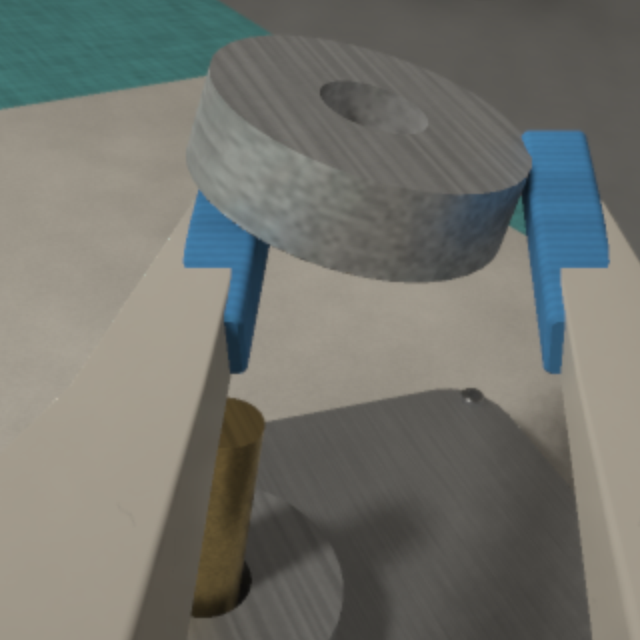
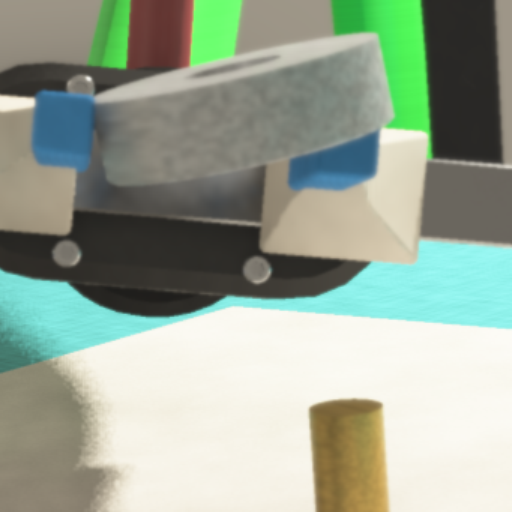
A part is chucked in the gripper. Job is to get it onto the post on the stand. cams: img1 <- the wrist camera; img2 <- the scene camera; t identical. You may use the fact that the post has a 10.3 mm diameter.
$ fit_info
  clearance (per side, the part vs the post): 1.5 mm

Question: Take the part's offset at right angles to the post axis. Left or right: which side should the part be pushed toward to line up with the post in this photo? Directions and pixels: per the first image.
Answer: left

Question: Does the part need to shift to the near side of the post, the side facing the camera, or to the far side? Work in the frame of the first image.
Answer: far

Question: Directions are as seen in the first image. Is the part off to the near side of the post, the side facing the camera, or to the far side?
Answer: near

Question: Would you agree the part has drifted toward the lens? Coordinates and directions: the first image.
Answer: Yes

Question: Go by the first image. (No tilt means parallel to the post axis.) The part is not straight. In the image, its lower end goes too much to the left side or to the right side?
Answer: left

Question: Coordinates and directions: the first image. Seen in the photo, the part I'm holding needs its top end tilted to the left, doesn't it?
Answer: Yes

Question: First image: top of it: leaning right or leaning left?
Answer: right
